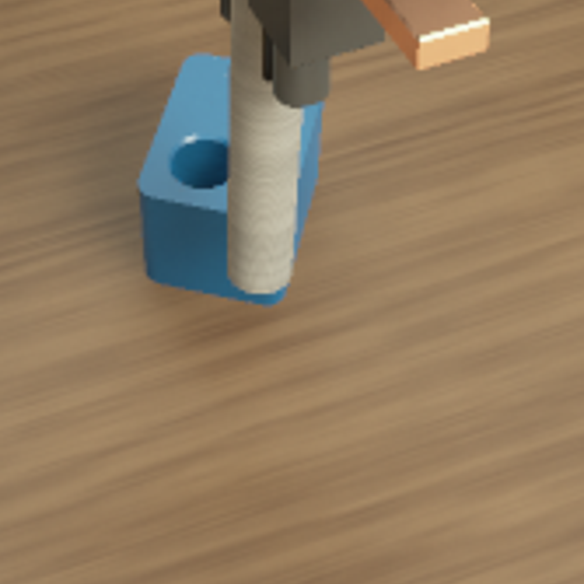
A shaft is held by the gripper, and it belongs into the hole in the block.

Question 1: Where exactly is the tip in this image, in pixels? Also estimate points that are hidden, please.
[259, 269]
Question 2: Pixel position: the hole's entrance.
[203, 161]
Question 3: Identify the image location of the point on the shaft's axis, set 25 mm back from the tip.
[262, 192]
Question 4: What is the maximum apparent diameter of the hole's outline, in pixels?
65
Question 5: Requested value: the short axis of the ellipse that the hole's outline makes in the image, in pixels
49
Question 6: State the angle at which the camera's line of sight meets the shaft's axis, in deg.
43
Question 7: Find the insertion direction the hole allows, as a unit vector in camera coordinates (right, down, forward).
[0.00, 0.63, 0.78]
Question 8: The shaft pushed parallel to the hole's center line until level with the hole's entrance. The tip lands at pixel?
[259, 276]
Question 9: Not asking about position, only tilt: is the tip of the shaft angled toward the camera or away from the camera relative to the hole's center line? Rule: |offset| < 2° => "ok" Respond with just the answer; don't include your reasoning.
Toward
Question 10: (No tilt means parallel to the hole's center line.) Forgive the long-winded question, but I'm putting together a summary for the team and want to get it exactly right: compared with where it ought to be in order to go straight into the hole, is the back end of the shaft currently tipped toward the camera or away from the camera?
Away
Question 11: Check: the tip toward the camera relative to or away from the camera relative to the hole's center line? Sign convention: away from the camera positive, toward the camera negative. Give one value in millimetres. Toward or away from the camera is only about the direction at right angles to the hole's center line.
-35.7
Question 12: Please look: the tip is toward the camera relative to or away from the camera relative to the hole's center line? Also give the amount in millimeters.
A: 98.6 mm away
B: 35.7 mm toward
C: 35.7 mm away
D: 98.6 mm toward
B
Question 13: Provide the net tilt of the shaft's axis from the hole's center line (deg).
7
